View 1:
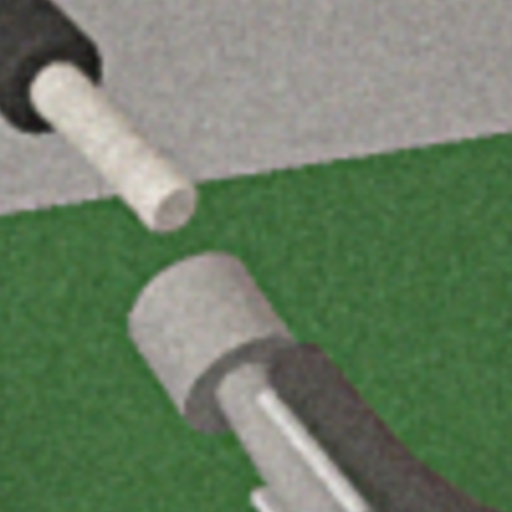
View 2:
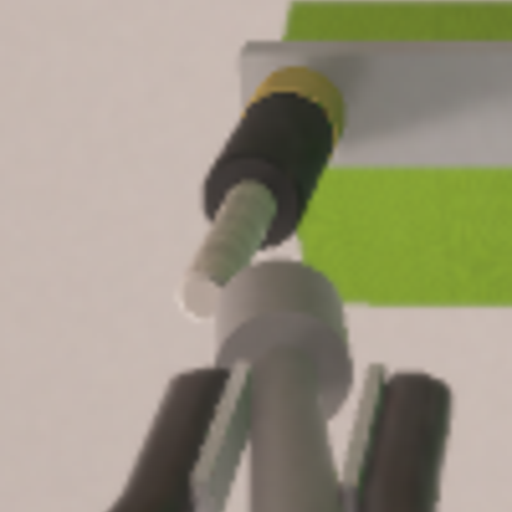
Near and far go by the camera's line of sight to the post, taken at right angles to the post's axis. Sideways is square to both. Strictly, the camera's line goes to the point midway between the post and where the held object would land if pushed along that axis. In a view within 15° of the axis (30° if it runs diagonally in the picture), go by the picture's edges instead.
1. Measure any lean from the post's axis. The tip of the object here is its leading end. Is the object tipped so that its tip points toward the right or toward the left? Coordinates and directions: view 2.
Its tip points toward the left.

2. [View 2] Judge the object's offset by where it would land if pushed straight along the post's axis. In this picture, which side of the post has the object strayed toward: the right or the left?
It has strayed toward the right.

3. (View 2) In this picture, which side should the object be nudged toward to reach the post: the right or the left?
It should be nudged toward the left.
